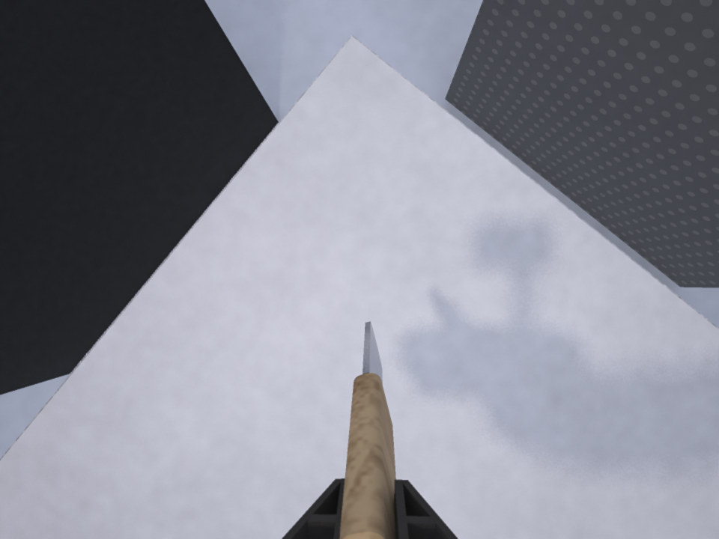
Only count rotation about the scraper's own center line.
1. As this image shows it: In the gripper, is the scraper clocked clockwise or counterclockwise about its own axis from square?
counterclockwise
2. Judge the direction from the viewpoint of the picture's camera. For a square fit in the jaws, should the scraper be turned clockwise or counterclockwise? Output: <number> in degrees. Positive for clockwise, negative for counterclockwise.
14
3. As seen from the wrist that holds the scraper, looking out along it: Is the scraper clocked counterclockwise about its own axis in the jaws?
yes
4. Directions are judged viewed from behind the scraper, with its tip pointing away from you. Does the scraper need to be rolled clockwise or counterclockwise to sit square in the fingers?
clockwise
